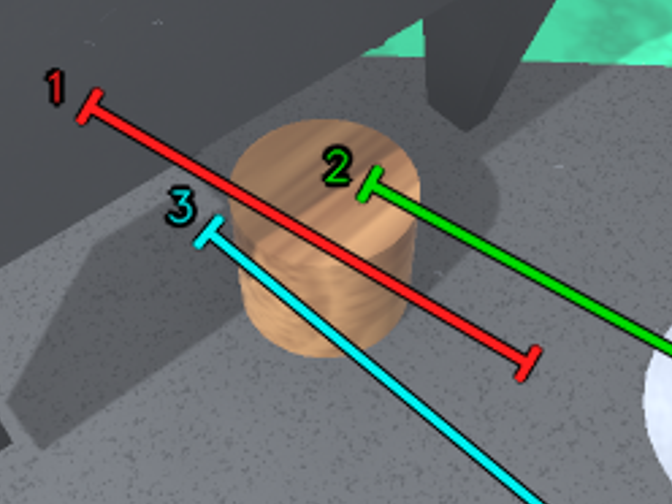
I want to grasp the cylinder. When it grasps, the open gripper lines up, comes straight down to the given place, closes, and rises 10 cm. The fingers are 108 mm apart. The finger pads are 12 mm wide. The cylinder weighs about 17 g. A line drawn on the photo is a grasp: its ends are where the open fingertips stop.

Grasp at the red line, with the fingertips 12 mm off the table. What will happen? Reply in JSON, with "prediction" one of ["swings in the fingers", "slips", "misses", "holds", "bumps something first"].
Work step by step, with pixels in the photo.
Open fingertips: [89, 106] and [528, 363]
Way in: clear.
The fingers overlap it by 19 mm from their tips.
Width at the pads: 33 mm
Once gripped, the pads press on it head-on.
Weight: about 17 g
Center of mass: [325, 239], 1 mm horizontally from the middle of where it's gripped
The pads can hold that.
Answer: {"prediction": "holds"}
